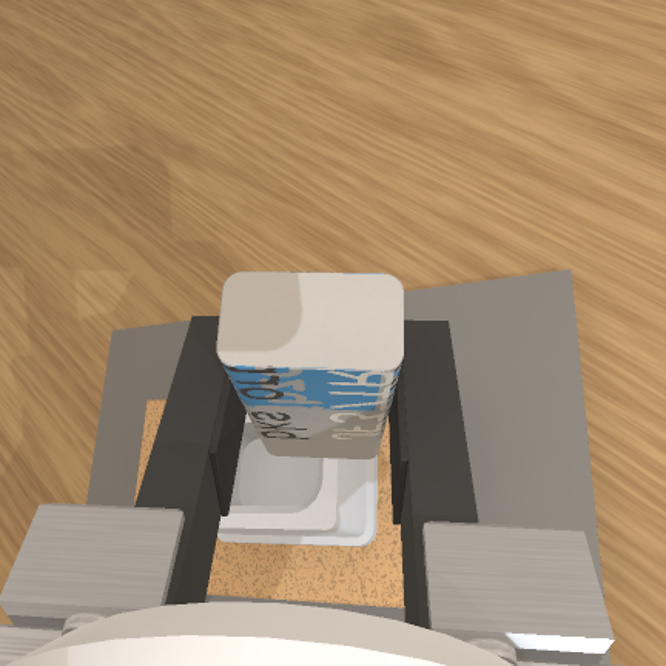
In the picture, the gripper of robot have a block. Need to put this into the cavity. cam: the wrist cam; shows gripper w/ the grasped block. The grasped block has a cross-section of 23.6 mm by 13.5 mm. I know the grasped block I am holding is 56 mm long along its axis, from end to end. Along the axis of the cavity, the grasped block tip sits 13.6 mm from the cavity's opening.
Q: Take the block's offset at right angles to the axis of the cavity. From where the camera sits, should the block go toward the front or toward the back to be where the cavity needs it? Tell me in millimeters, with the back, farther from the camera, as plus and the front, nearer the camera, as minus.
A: +18.3 mm
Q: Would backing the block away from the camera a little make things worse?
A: No
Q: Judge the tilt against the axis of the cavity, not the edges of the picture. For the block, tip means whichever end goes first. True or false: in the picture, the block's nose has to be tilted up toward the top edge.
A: True
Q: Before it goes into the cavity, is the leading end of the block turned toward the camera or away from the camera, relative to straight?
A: away
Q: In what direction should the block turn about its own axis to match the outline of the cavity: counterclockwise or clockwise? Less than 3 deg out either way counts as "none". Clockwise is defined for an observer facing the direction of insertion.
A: none
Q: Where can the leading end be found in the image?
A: (322, 425)
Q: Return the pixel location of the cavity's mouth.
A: (256, 461)
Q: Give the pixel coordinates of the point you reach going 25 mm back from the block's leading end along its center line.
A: (318, 390)
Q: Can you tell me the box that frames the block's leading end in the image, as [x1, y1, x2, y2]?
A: [264, 393, 380, 460]
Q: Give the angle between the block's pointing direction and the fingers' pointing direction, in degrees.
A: 63
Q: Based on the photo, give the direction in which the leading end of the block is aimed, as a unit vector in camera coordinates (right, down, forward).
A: [0.08, 0.35, 0.93]
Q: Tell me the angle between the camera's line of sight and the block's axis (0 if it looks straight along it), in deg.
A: 14
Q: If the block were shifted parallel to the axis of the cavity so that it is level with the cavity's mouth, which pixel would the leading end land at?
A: (344, 439)
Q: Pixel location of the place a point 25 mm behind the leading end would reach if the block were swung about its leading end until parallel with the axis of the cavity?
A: (269, 394)
